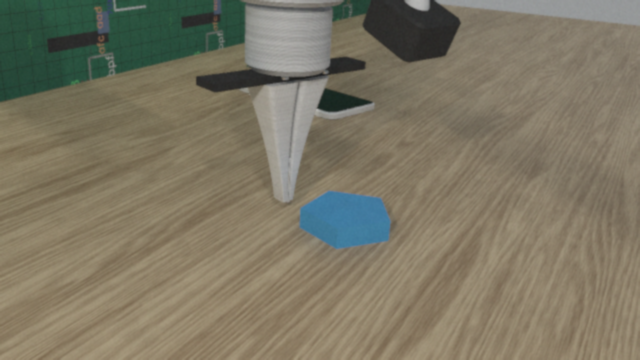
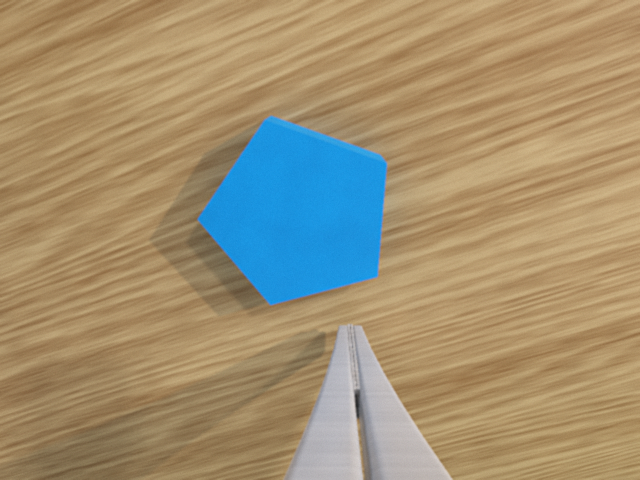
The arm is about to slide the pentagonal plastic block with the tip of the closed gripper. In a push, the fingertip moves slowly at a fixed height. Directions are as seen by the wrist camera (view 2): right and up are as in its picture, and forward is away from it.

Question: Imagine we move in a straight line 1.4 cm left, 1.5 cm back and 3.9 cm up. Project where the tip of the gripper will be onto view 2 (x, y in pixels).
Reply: [311, 234]

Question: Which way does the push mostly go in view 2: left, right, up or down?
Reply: up

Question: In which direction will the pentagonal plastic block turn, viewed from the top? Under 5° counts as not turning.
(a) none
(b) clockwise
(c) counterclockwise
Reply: a
